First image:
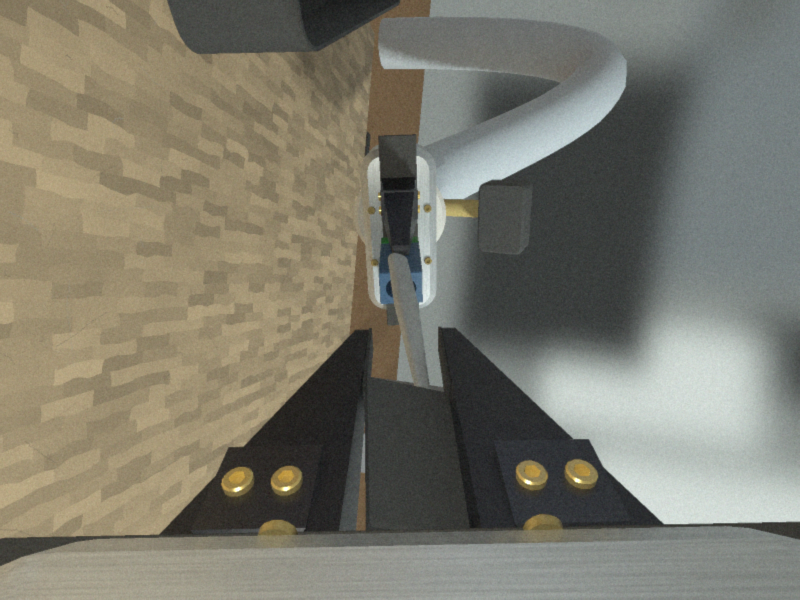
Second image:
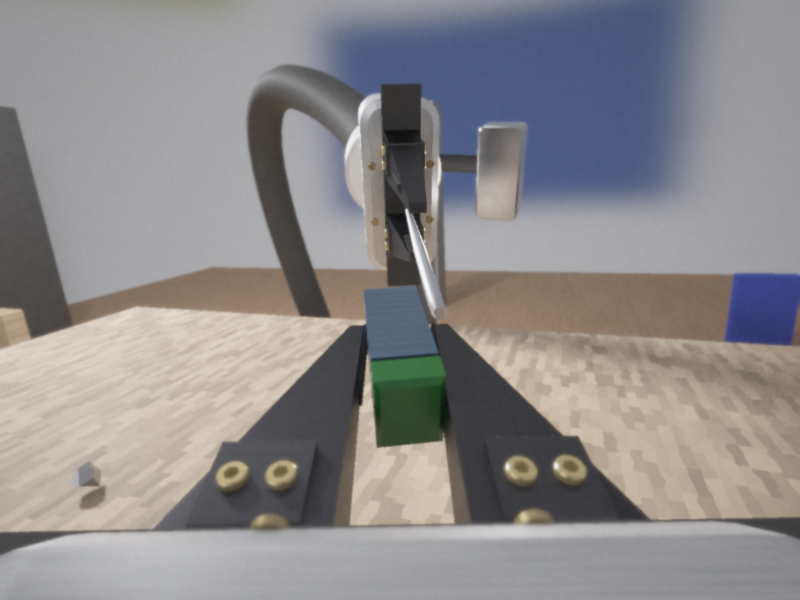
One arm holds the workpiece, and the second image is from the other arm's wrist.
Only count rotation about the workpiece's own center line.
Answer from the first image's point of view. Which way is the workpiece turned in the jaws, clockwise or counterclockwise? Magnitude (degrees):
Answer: Clockwise, 19°
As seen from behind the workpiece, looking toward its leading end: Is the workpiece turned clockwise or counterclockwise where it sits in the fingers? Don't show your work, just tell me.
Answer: Clockwise
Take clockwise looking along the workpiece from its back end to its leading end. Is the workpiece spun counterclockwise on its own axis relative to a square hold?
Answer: No
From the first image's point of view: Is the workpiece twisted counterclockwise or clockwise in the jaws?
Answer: Clockwise
